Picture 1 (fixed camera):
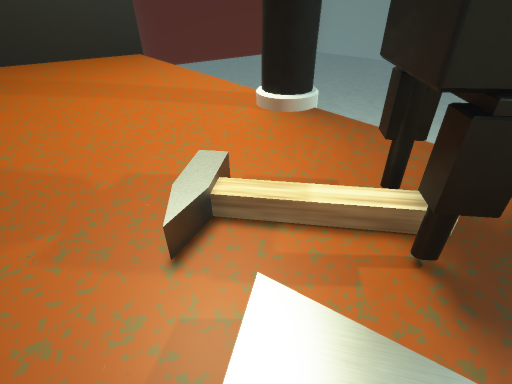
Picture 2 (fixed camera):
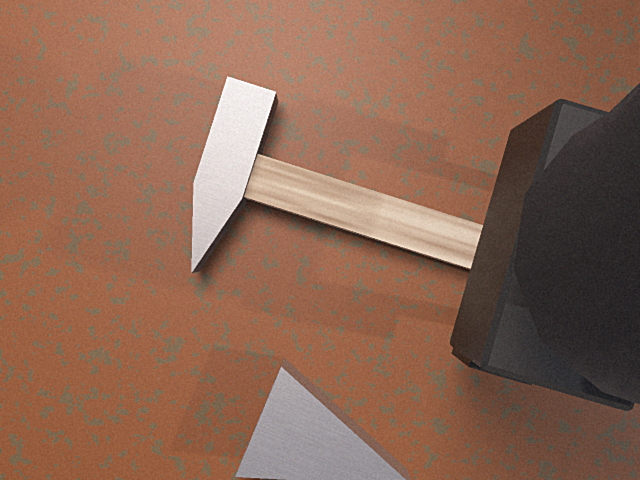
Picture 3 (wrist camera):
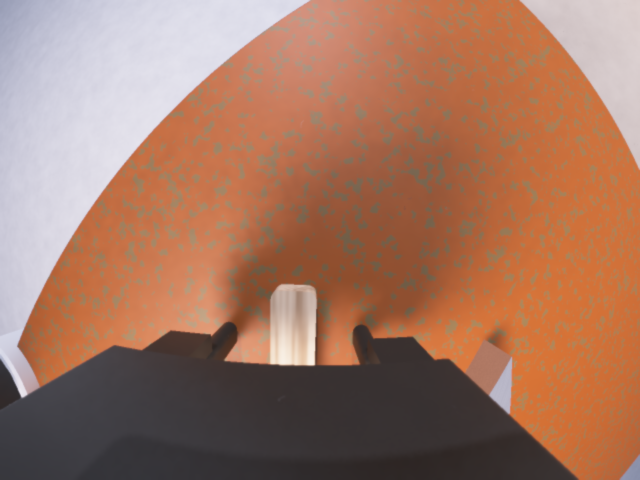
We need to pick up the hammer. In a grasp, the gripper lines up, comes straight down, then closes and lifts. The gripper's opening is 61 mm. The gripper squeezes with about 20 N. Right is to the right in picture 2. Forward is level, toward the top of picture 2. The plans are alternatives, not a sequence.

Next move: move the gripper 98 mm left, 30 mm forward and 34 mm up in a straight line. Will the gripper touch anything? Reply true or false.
false

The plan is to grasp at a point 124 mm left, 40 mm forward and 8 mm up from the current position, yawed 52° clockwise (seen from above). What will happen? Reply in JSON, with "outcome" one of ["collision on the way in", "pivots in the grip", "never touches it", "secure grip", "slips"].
{"outcome": "secure grip"}

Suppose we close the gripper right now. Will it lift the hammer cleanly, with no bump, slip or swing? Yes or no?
No

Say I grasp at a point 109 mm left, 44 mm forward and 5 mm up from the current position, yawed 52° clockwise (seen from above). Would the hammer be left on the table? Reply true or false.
true

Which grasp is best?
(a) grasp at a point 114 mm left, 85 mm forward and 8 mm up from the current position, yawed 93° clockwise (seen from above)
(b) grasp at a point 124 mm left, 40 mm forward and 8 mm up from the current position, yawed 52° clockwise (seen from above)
(b)

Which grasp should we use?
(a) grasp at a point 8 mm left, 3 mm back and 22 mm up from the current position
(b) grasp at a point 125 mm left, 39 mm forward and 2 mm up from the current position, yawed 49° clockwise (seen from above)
(b)

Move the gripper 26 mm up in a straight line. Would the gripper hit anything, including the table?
No.

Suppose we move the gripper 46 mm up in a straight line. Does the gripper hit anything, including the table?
No
